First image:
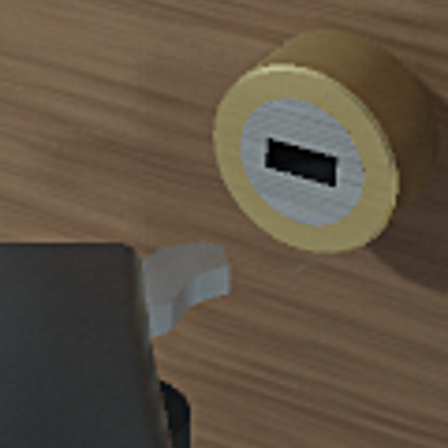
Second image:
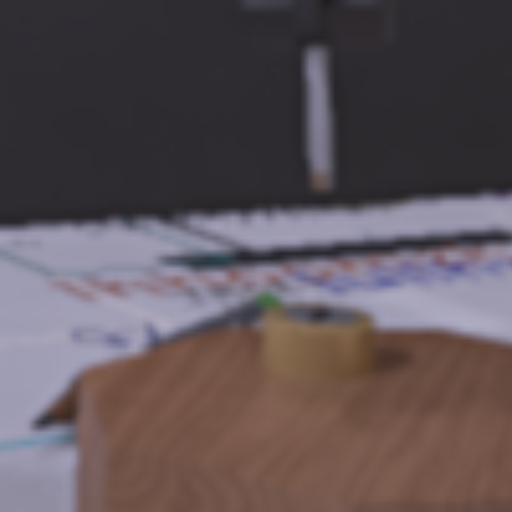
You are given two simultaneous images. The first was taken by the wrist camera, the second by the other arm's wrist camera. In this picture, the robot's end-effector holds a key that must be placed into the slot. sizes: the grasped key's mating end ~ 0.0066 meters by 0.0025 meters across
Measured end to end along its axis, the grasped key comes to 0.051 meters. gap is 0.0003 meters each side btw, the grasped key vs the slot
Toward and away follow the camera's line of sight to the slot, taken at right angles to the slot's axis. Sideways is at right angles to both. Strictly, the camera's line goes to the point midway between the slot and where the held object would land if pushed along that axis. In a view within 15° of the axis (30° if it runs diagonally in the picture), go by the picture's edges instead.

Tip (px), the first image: [213, 257]
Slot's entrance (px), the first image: [301, 162]
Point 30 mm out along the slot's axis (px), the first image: [128, 315]
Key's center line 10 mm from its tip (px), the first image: [153, 302]
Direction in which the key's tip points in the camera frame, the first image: [0.54, -0.25, 0.80]
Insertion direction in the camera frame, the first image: [0.55, -0.34, 0.76]
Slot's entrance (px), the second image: [320, 314]
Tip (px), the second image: [322, 187]
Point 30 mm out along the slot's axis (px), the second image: [333, 138]
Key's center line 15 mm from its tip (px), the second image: [319, 98]
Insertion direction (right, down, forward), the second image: [-0.08, 0.99, 0.14]
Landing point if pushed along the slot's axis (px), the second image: [313, 310]
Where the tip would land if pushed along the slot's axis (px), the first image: [329, 153]
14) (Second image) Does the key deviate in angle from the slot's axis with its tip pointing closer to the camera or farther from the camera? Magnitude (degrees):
2° closer
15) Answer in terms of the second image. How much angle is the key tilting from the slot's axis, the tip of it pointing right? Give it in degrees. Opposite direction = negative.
+6
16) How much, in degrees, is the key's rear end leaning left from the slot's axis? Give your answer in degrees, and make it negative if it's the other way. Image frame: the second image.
+6
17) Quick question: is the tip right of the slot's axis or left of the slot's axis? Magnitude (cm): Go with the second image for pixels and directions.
0.12 cm left
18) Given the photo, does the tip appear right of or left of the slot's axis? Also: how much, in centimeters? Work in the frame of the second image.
0.12 cm left
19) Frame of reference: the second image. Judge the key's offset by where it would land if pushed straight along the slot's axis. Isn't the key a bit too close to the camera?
No
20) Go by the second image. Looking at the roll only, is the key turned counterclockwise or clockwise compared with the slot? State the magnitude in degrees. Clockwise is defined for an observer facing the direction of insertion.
2° counterclockwise
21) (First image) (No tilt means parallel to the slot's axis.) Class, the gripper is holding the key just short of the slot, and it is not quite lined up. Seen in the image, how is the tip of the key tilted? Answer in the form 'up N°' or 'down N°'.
down 3°
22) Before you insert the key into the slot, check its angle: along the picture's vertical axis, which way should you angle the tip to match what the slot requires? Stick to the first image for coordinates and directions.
Up
